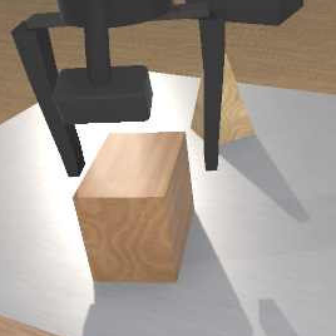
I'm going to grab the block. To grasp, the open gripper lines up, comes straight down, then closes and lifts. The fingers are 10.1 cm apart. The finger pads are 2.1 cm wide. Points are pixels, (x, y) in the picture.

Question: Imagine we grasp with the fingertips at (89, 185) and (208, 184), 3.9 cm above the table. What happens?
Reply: It's held firmly, and lifts cleanly.
